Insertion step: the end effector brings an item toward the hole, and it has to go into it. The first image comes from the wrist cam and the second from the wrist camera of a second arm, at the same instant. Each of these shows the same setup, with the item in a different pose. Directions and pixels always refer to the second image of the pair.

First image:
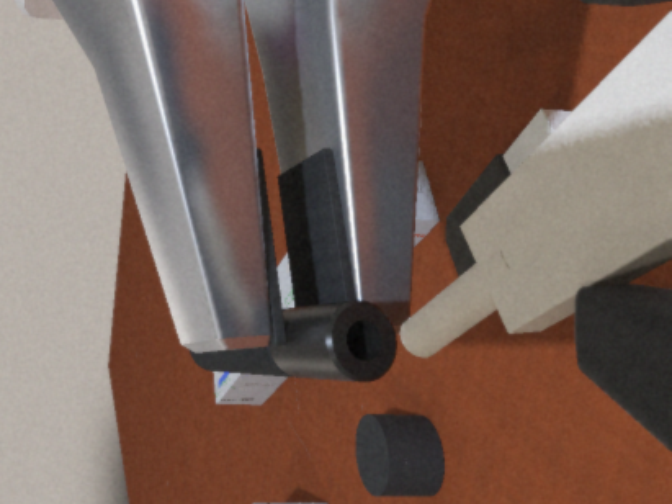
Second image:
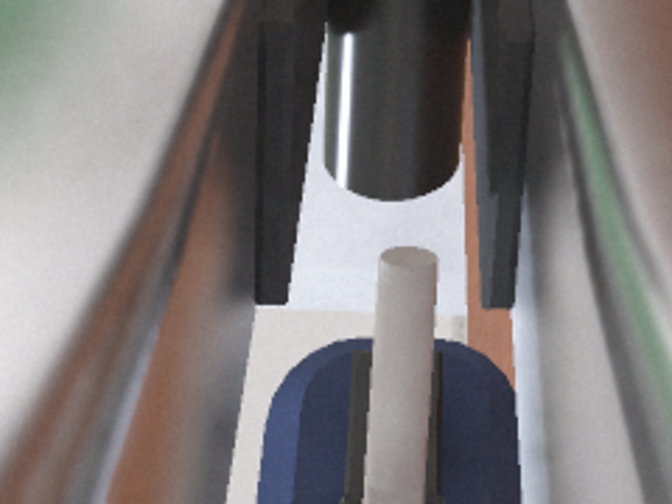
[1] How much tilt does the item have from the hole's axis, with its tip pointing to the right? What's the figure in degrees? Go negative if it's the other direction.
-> 1
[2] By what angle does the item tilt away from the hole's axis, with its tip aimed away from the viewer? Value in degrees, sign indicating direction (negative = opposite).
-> 21
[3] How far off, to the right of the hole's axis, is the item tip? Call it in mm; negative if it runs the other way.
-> 1.3
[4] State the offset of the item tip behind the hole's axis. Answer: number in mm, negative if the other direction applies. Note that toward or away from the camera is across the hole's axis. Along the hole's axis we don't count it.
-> 0.1

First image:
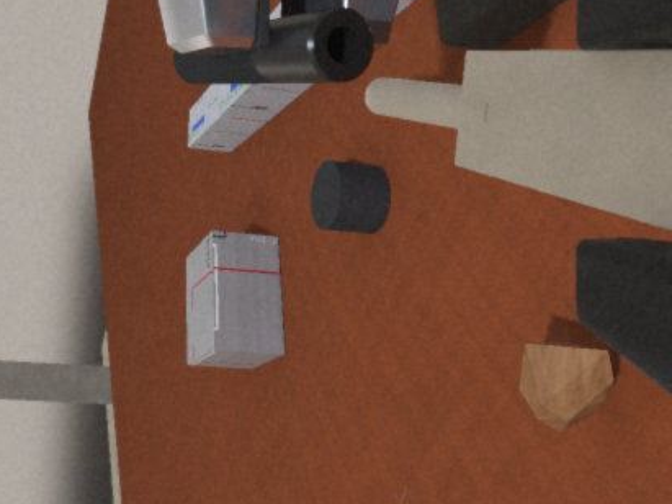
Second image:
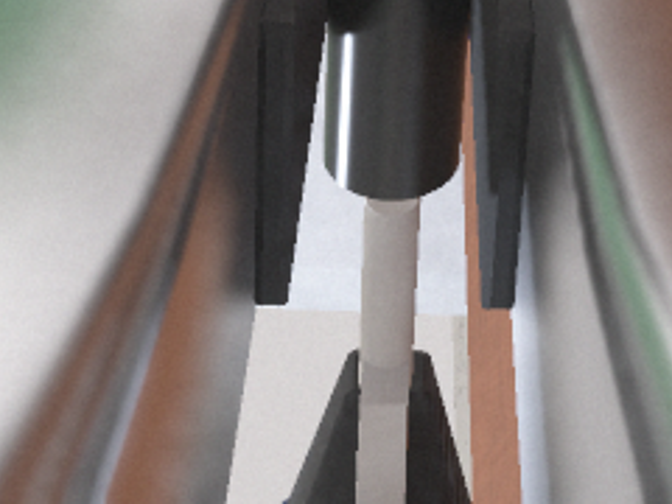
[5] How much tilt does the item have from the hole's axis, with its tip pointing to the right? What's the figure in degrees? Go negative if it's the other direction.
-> 0
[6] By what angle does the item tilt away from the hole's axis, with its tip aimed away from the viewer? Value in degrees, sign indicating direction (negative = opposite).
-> -4
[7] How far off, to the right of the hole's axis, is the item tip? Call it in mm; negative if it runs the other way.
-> 0.2
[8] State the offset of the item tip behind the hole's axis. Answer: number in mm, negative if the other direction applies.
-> 5.3
